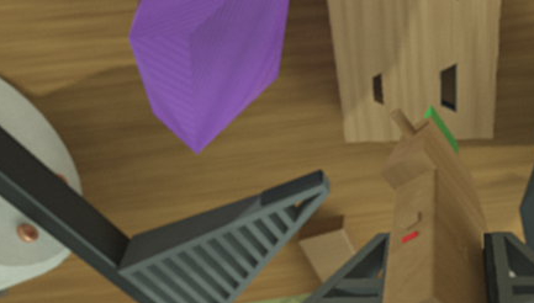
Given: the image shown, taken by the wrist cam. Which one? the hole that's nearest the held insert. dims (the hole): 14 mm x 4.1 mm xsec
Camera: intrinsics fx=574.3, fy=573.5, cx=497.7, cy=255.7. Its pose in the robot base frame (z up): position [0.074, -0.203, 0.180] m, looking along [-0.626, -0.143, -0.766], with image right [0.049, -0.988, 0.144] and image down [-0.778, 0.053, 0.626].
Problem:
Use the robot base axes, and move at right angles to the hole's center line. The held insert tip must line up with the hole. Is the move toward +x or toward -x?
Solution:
-x
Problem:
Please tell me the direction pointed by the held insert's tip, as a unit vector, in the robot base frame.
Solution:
[0.01, -0.07, -1.00]
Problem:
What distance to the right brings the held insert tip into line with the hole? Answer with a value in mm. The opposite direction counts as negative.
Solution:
4
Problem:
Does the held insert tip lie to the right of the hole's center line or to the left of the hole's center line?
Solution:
Left
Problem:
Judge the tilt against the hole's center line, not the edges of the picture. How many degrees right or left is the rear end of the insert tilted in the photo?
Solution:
4° left.
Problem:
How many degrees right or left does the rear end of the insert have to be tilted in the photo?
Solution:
4° right.
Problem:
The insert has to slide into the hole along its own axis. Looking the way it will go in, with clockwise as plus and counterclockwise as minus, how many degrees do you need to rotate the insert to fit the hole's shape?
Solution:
+32°
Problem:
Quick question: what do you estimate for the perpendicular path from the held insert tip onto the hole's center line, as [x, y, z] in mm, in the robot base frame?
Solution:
[-4.2, -4.7, 0.0]
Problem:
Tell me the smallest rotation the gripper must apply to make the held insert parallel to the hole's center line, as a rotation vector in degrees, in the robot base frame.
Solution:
[4, 0, 0]
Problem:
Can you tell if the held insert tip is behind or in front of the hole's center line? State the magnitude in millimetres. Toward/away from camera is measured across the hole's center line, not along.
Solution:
In front, 5 mm
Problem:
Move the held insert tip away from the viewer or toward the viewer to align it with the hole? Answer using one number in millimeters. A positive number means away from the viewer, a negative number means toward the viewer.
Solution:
5
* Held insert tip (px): (439, 126)
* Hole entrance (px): (448, 88)
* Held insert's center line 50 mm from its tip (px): (439, 255)
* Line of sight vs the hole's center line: 23°
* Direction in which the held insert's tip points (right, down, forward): [-0.08, -0.63, 0.77]
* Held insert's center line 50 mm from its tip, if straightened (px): (458, 253)
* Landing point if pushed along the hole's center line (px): (432, 74)
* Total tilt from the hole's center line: 4°
